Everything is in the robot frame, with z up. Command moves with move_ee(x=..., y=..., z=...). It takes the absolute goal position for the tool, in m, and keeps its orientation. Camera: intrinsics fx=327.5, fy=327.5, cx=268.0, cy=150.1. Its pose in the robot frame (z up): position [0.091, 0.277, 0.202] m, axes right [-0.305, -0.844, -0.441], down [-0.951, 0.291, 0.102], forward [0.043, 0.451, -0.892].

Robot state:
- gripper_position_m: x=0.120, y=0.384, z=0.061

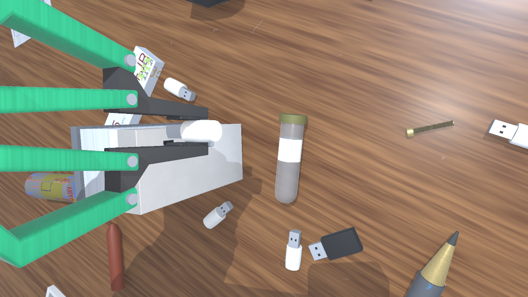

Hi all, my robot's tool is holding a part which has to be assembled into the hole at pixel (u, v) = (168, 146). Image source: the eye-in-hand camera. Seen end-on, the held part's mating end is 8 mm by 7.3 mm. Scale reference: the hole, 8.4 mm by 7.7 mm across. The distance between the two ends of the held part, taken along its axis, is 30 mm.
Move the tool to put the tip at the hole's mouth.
move_ee(x=0.115, y=0.401, z=0.048)
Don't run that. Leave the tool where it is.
move_ee(x=0.120, y=0.384, z=0.061)
